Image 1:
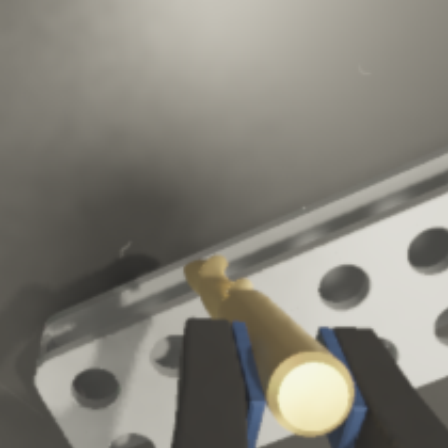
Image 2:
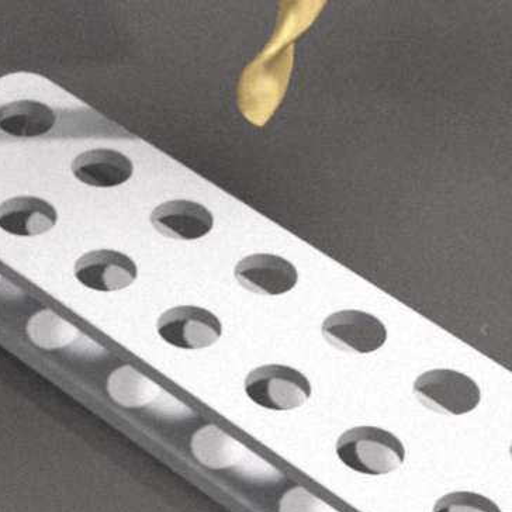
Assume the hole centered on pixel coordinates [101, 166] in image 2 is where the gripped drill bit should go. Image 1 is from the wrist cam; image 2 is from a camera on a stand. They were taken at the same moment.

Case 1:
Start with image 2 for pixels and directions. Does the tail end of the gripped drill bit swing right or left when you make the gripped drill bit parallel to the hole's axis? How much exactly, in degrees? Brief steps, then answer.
Leading end at (250, 111)
30 mm back along its center line: (291, 20)
If it were straight, that would be at (262, 20)
The difference has a component of 29.2 px right
At about 3.88 px/mm, that's 29.2 / 3.88 = 7.5 mm
Its tail end leans asin(7.5 / 30) = 14° that way, so its leading end points left
Answer: left, 14°
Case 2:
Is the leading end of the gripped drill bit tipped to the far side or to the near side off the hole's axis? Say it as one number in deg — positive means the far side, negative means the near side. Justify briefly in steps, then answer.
If it were straight, the gripped drill bit would be seen about 52° from end-on
It's seen about 59° from end-on
Its tail end leans 59 - 52 = 7° to the far side, so its leading end points to the near side
Answer: -7
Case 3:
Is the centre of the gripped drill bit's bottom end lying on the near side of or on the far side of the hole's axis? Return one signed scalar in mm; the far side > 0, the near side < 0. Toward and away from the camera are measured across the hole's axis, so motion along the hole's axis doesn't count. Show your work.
Image 2: leading end at (250, 111), hole at (101, 166)
Image 1: leading end at (204, 268), hole at (175, 357)
Let g be the gap along the axis, d the offset away from image 2's camera, and s the offset to the right in image 2
s ≈ 38.0 mm
In image 2 it looks 17.5 mm out along the axis: 0.77 g + 0.64 d - 0.02 s = 17.5
In image 1 it looks -23.4 mm out along the axis: 0.56 g - 0.48 d - 0.68 s = -23.4
Solving: g = 14.2 mm, d = 11.5 mm
Answer: +11.5
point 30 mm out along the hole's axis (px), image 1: (185, 416)
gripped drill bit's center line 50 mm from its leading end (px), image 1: (241, 311)
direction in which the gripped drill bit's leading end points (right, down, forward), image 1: [-0.03, -0.08, 1.00]
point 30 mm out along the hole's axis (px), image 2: (108, 79)
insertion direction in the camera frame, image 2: [0.02, 0.71, 0.70]
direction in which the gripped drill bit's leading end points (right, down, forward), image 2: [-0.25, 0.73, 0.64]
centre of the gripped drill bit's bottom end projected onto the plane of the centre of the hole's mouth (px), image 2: (244, 152)
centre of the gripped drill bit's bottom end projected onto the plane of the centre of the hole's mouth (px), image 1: (198, 247)
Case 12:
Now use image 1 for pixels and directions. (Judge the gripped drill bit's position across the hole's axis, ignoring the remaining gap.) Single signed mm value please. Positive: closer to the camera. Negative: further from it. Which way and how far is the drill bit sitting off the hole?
37.1
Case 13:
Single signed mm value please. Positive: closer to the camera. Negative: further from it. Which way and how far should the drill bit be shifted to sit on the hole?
-37.1
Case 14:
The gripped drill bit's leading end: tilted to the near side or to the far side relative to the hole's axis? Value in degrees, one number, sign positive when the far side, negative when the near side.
+15
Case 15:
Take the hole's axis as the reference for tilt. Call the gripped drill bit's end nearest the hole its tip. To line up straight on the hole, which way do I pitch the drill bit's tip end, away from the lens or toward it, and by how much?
Toward the lens, 15°
